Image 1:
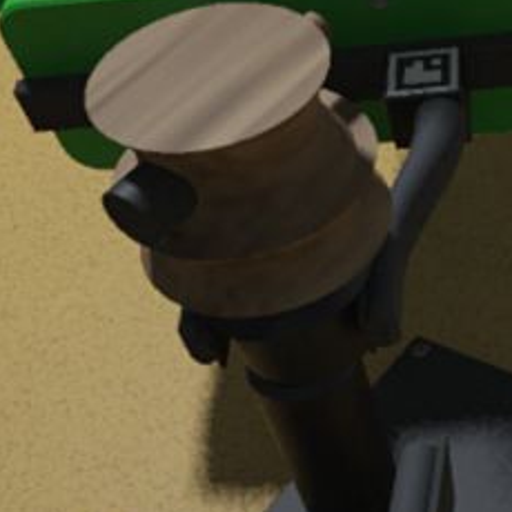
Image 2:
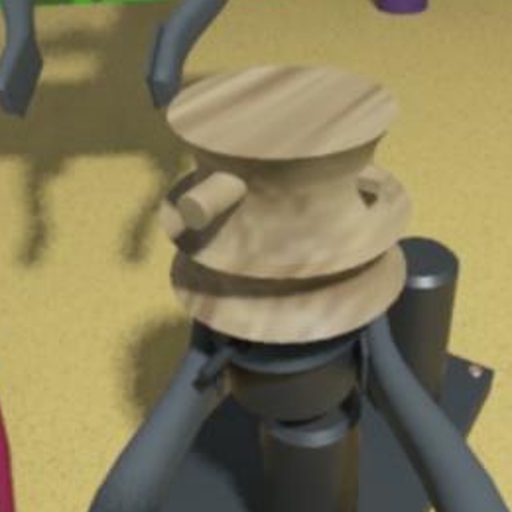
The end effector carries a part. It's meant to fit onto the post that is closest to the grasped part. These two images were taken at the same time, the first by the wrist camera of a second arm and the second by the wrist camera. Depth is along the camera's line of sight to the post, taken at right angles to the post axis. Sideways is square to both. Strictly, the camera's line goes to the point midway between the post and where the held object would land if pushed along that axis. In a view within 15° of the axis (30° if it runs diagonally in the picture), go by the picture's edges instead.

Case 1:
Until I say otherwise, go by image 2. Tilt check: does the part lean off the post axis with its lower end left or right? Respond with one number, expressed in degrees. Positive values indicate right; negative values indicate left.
-0.6
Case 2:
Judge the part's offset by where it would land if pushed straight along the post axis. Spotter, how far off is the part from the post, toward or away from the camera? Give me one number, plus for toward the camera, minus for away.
-1.4 mm
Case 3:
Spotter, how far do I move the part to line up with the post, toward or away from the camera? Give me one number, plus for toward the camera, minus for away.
+1.4 mm
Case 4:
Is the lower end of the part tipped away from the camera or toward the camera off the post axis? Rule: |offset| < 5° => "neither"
neither
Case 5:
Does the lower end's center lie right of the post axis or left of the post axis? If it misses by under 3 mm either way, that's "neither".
left
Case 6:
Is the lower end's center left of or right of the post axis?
left
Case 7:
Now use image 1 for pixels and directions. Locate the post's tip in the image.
(299, 351)
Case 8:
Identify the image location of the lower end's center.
(309, 331)
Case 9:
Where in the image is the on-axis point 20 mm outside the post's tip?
(273, 281)
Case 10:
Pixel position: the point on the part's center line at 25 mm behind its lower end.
(274, 240)
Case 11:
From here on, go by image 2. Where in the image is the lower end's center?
(291, 372)
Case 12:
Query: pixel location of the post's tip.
(309, 398)
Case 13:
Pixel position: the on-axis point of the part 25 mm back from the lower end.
(288, 280)
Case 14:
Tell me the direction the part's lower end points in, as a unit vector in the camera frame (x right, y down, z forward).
[0.02, 0.82, 0.58]
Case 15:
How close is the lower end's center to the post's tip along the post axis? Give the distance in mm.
6.9 mm
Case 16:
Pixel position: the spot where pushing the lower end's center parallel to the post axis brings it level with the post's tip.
(292, 394)
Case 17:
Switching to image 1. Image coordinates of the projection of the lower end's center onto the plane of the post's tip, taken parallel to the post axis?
(318, 355)
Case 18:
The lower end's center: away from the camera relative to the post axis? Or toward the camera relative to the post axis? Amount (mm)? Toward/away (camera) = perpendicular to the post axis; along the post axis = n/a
2.6 mm toward
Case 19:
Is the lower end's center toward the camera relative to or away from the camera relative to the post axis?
toward
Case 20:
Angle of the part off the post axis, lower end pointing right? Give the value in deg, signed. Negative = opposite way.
+1.1
